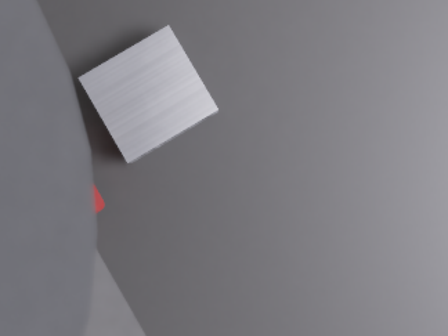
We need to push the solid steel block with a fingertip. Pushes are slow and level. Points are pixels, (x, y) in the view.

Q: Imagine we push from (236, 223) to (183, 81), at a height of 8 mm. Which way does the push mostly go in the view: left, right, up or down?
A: up

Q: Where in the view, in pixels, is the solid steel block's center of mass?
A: (149, 95)

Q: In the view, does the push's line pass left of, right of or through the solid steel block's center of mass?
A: Right of it

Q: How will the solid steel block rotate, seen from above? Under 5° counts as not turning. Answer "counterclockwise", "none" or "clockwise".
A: counterclockwise
